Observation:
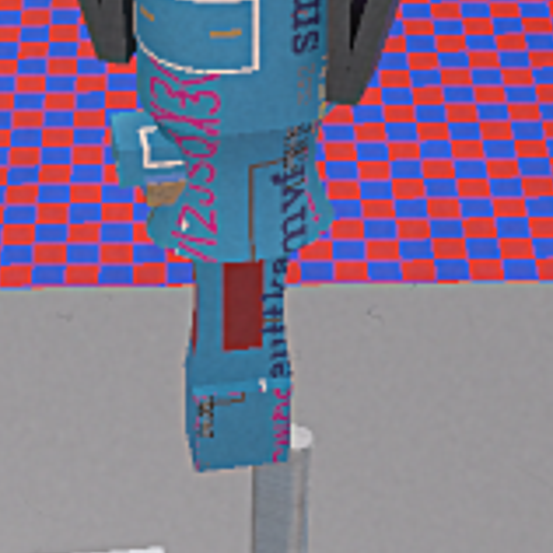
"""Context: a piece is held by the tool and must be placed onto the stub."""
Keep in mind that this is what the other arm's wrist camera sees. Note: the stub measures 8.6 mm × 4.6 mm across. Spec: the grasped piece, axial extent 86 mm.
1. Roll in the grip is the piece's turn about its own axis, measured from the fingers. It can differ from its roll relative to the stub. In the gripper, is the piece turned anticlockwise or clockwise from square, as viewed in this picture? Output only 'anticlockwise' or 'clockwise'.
anticlockwise

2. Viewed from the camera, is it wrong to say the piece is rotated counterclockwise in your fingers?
No

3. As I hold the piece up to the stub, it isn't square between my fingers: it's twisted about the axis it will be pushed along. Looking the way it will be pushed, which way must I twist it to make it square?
Clockwise

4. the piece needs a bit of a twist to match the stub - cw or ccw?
cw

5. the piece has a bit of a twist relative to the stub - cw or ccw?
ccw

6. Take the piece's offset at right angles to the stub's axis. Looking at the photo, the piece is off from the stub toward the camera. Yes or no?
Yes

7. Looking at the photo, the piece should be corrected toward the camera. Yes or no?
No

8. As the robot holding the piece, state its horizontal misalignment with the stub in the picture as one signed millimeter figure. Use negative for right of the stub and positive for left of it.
+6.0 mm

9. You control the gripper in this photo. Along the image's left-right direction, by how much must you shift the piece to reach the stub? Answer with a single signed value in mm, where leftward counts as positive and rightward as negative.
-6.0 mm
